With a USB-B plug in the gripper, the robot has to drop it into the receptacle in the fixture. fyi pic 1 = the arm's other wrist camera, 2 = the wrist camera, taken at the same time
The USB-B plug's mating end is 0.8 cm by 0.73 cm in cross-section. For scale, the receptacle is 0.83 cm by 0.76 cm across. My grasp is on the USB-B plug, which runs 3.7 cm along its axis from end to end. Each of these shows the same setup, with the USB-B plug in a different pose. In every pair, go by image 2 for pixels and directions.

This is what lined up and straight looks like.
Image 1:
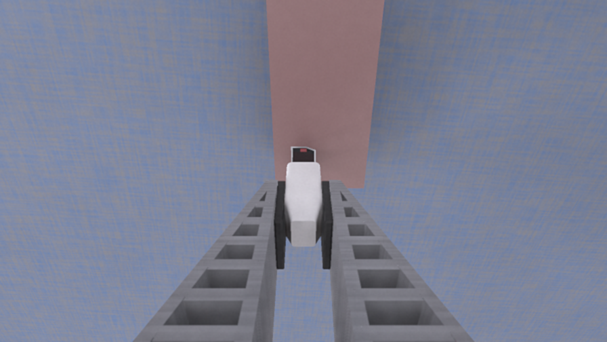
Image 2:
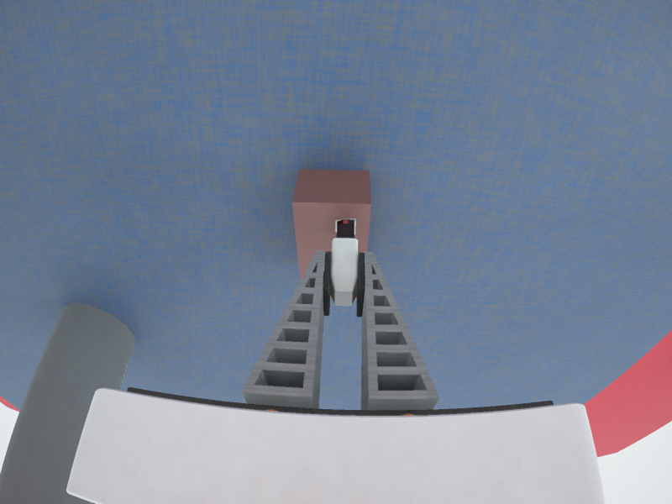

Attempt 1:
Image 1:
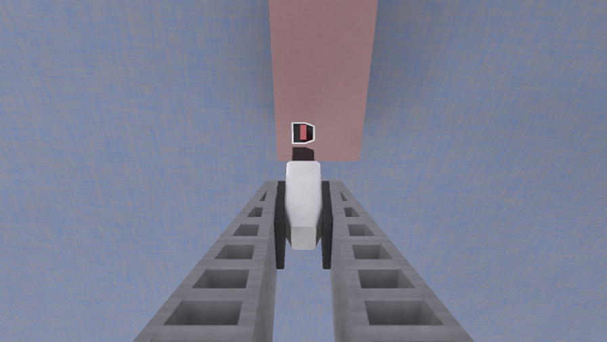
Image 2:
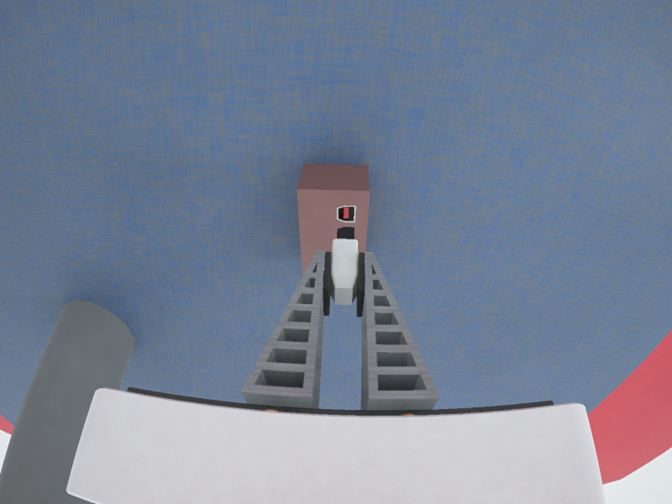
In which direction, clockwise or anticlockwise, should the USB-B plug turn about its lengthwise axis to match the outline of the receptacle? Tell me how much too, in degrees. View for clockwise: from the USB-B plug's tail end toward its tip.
0 degrees
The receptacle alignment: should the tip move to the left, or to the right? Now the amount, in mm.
0.0 mm
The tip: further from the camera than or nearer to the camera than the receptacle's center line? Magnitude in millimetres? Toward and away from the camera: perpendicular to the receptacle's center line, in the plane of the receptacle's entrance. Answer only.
0.0 mm
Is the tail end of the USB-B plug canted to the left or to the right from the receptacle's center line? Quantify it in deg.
0 degrees
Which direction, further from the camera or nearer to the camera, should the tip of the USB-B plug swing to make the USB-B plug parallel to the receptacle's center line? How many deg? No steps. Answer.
0 degrees
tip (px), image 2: (345, 233)

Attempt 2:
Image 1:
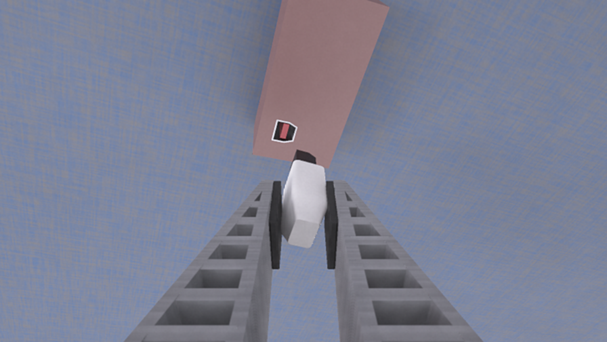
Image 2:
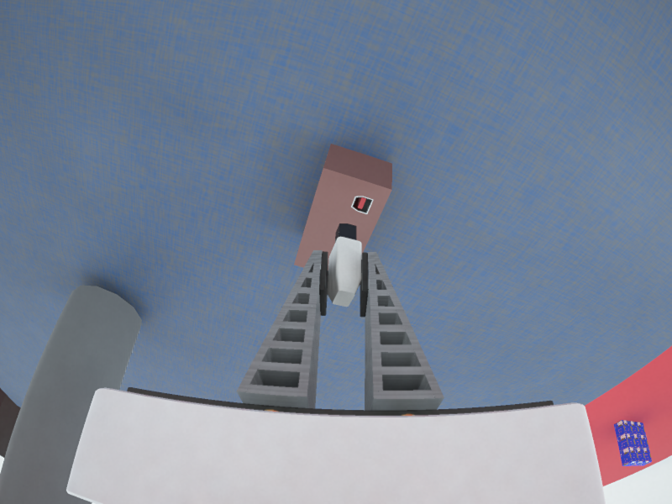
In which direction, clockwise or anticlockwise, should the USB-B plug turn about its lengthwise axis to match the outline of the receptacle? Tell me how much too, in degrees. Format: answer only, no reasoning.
1 degree anticlockwise
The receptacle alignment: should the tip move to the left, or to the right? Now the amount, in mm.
5.6 mm right
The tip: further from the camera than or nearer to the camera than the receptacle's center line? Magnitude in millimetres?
0.0 mm
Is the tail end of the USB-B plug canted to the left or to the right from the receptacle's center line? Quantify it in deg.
5 degrees right
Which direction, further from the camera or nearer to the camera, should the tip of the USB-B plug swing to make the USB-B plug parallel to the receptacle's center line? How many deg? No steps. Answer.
3 degrees further
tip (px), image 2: (345, 229)

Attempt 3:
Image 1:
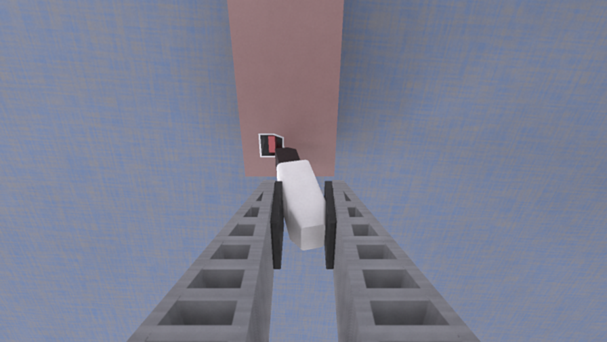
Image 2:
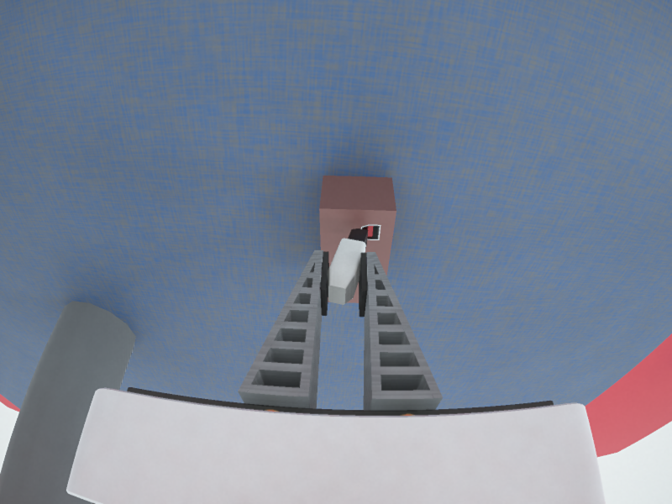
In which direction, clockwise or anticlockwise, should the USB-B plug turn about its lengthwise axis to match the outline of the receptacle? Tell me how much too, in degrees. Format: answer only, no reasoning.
0 degrees
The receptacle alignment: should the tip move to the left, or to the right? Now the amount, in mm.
4.8 mm right
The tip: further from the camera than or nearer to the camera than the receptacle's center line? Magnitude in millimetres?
2.3 mm nearer
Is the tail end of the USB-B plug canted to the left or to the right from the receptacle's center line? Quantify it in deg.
13 degrees left
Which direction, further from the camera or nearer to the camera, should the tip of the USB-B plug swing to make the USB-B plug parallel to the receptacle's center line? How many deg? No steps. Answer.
7 degrees nearer
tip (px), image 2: (359, 235)
